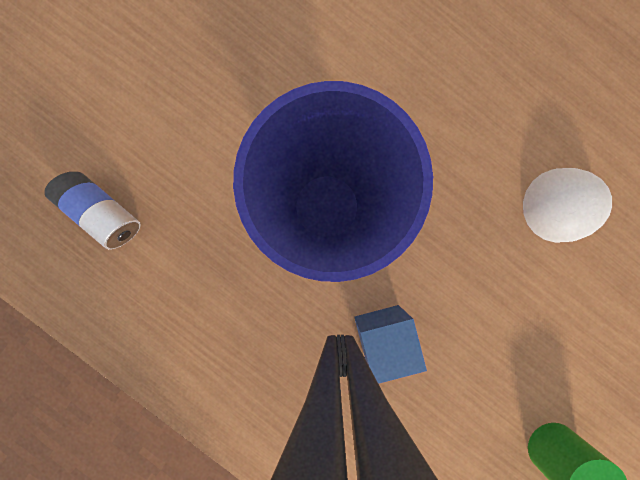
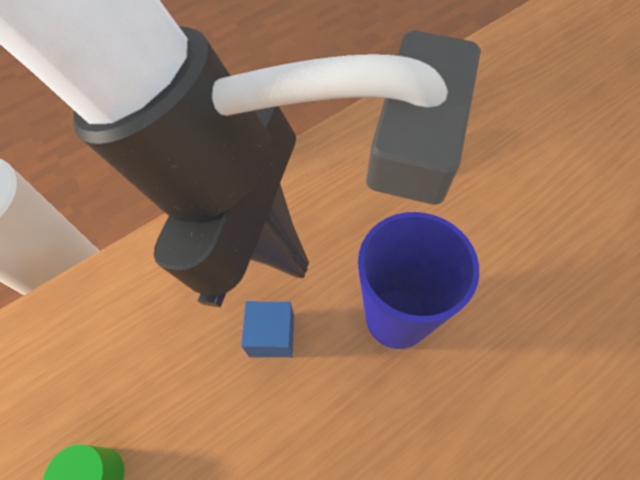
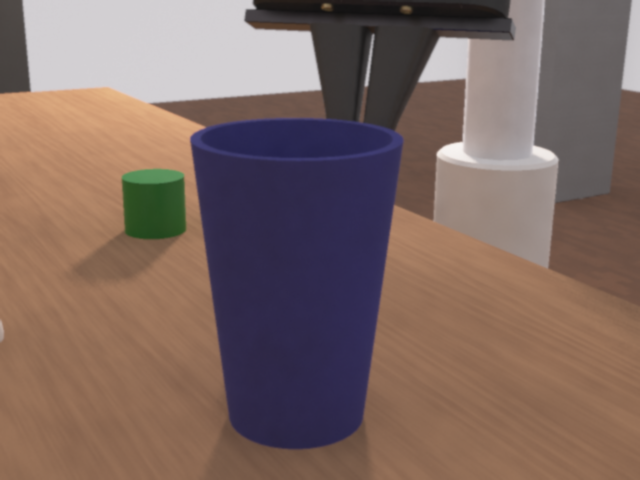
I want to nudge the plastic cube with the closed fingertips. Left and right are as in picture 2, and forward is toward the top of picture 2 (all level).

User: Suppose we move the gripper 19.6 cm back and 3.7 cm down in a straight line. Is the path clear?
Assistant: Yes
